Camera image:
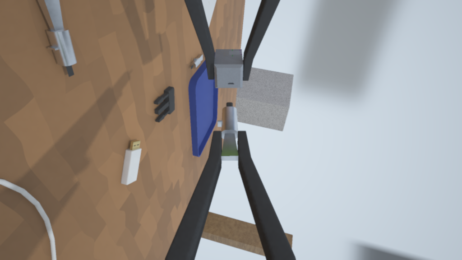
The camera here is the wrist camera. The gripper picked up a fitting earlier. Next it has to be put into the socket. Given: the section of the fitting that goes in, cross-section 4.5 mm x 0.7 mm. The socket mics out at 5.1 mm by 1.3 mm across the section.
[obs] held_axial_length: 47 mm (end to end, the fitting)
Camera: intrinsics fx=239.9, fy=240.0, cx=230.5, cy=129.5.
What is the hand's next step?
Tilt the fitting's back end 10 degrees toward the camera, pivoting on its leading end. Shift the fitting 1 mm right and 1 mm away from the camera. Then push it straight in.
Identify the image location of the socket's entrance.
(230, 83)
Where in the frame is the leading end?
(229, 102)
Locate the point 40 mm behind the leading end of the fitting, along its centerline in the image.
(229, 148)
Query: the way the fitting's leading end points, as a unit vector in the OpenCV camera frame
[-0.01, -0.77, 0.64]
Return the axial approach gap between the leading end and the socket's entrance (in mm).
29 mm
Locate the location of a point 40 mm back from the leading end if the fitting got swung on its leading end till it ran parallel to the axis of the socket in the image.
(229, 140)
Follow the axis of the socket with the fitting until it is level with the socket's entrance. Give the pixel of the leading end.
(229, 82)
